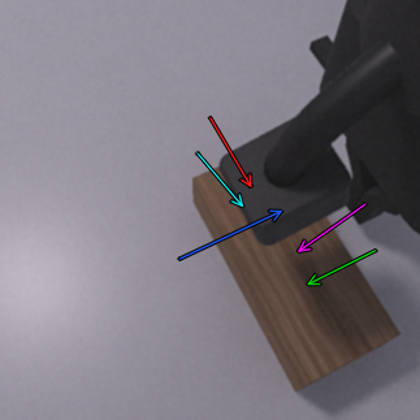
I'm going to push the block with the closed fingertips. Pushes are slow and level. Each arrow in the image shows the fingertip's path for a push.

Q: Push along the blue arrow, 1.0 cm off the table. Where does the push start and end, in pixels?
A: From (179, 258) to (281, 211)

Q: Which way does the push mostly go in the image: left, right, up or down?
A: right

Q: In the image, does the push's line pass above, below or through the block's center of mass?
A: Above it

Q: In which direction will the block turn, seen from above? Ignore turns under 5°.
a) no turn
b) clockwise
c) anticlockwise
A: b
